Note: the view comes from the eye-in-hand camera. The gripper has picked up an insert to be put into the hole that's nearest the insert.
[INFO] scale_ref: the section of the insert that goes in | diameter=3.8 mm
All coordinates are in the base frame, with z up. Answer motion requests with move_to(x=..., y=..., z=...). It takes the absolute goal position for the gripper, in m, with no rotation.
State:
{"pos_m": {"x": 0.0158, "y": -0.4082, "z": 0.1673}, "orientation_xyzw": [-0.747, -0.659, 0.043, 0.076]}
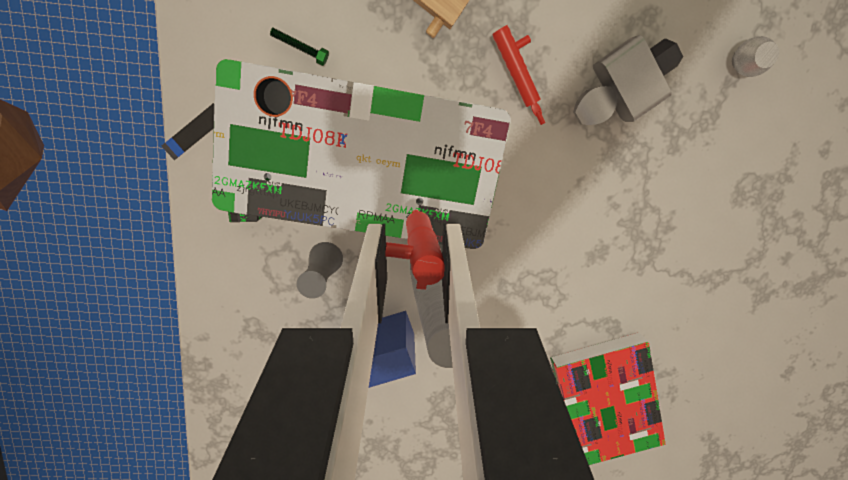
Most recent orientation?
[-0.747, -0.659, 0.043, 0.076]
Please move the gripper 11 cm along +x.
move_to(x=0.1258, y=-0.4082, z=0.1673)
